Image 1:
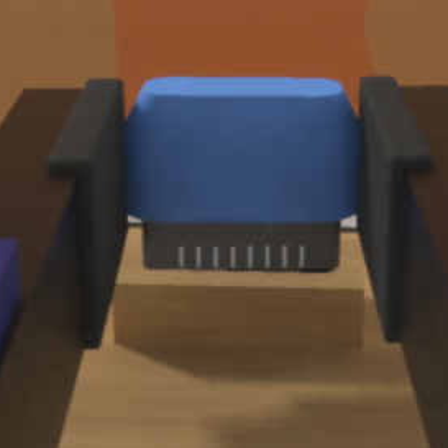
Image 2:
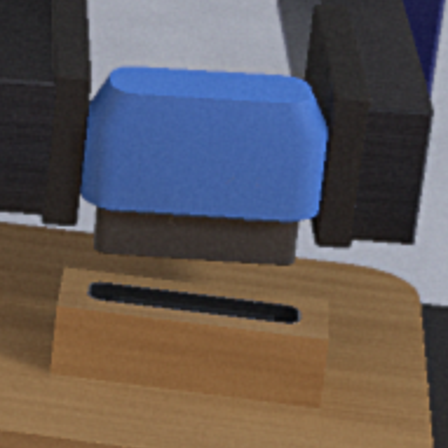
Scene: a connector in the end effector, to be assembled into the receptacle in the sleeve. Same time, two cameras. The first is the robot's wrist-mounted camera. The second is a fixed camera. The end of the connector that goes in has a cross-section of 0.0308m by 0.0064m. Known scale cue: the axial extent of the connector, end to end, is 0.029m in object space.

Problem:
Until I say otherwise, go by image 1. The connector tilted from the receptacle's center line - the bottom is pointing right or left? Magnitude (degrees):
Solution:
left, 1 degree
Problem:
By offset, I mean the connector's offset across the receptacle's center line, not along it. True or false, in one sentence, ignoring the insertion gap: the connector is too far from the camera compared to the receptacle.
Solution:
False, it is not too far from the camera.
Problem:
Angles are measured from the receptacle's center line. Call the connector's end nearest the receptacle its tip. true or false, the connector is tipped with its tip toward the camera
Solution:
true
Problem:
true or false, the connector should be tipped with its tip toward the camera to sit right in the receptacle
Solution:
false
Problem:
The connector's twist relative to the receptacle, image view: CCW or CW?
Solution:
CCW
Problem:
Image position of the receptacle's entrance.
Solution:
[241, 260]
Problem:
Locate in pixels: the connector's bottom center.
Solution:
[241, 261]
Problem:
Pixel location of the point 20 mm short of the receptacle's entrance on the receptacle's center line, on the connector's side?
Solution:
[239, 151]
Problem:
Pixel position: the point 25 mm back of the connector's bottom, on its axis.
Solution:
[243, 110]
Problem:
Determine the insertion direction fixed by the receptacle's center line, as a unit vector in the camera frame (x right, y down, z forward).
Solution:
[-0.01, 0.94, 0.34]
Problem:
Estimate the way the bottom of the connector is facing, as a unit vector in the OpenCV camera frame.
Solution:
[-0.03, 0.97, 0.24]
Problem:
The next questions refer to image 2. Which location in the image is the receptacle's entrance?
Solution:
[193, 302]
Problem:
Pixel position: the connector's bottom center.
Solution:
[193, 251]
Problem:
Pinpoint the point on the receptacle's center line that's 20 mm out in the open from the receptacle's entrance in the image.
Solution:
[207, 181]
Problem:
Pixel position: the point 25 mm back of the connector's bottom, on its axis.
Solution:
[207, 106]
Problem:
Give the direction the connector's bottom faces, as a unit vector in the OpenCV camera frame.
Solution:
[-0.01, 0.91, 0.41]
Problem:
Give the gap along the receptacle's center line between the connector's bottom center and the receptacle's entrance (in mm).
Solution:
5 mm
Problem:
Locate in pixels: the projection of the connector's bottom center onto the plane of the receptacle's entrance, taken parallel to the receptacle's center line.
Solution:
[189, 280]
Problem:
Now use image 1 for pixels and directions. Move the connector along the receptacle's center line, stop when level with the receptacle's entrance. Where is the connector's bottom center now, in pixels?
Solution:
[242, 289]
